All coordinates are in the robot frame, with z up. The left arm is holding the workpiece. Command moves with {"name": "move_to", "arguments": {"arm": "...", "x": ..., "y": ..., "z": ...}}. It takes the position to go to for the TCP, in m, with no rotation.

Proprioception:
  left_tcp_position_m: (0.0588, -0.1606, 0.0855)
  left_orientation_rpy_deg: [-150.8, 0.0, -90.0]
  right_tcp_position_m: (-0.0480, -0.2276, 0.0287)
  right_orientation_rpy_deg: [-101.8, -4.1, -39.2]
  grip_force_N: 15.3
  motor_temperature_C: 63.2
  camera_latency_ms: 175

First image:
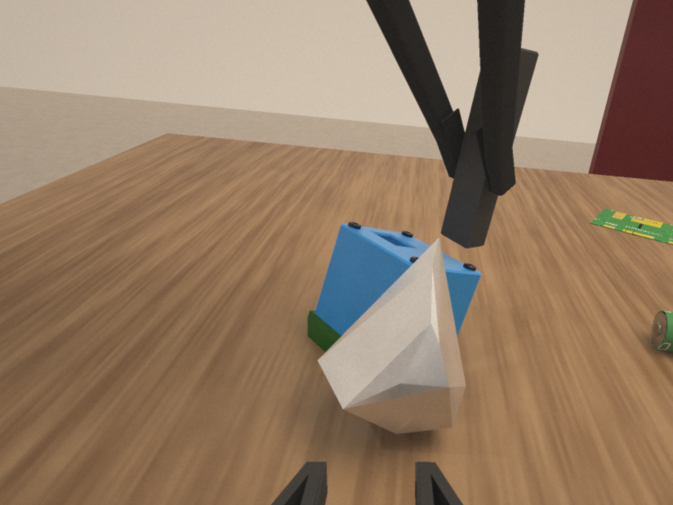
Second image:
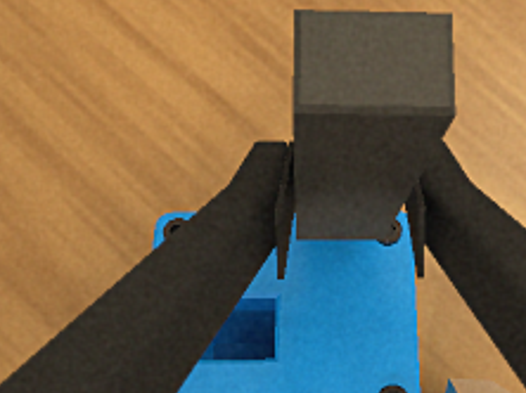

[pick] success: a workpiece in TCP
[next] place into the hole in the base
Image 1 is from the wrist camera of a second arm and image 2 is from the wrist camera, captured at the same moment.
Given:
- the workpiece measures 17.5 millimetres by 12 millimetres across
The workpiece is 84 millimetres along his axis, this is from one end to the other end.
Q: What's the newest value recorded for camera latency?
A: 175 ms
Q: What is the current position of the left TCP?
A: (0.0588, -0.1606, 0.0855)
